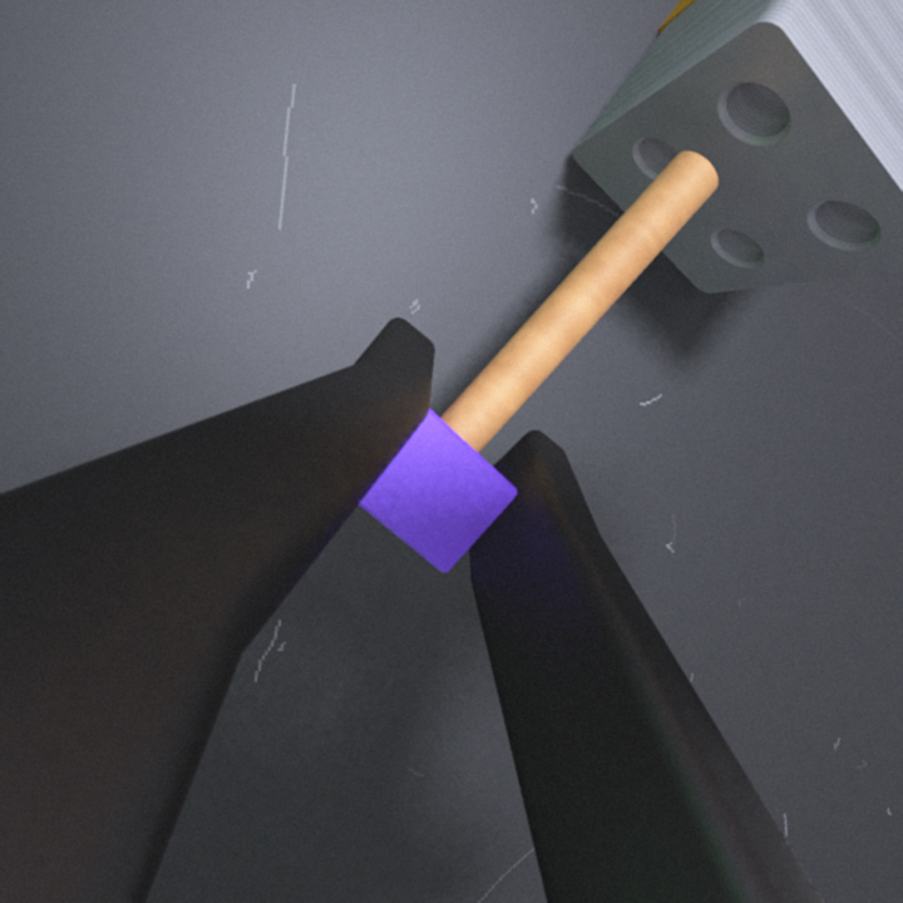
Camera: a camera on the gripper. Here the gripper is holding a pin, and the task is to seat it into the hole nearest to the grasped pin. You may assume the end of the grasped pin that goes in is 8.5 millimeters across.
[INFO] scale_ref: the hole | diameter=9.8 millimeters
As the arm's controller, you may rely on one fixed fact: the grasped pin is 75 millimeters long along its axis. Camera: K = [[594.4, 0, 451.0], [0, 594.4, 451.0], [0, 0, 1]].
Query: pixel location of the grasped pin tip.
(695, 173)

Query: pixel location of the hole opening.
(752, 115)

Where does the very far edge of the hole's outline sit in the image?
(738, 134)

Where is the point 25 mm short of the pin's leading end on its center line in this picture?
(593, 286)

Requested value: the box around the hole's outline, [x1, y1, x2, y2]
[722, 87, 785, 141]

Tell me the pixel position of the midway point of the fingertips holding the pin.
(451, 427)

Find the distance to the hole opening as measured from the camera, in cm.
11.1 cm

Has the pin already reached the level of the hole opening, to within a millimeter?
no

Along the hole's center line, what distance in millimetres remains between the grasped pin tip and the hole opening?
6.9 mm

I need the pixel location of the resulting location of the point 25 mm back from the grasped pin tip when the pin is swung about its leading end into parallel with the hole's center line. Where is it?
(603, 295)

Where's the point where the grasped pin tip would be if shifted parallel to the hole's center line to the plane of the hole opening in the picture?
(720, 139)

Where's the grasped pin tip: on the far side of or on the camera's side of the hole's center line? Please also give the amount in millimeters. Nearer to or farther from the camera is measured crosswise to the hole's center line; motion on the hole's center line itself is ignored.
8.1 mm to the far side

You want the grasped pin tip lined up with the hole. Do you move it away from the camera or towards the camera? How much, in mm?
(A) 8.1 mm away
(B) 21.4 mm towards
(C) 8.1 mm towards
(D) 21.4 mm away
C

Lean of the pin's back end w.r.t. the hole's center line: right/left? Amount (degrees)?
5° left

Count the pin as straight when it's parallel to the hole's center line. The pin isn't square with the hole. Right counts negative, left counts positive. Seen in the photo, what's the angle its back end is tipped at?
5°

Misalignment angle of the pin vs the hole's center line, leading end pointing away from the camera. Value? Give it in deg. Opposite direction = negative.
1

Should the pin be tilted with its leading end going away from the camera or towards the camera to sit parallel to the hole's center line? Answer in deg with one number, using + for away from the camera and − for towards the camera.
-1
